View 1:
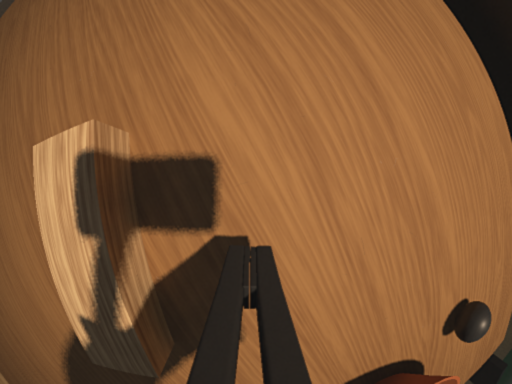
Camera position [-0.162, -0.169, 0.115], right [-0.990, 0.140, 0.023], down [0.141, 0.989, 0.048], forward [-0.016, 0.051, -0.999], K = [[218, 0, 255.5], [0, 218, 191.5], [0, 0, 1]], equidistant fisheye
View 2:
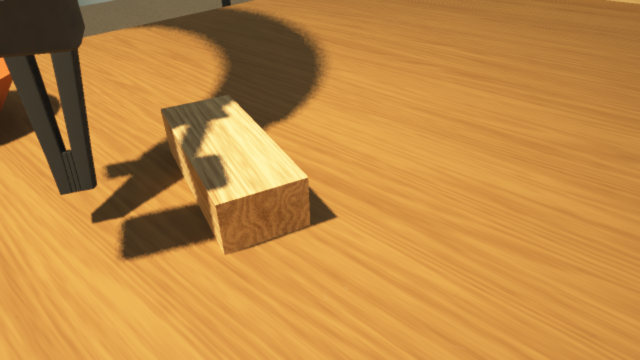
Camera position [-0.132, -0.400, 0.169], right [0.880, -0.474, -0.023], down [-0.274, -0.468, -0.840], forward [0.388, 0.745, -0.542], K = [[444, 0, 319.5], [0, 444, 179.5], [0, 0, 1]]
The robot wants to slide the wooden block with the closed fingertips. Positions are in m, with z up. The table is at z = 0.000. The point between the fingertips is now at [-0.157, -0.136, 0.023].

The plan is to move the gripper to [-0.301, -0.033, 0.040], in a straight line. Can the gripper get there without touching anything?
Yes.
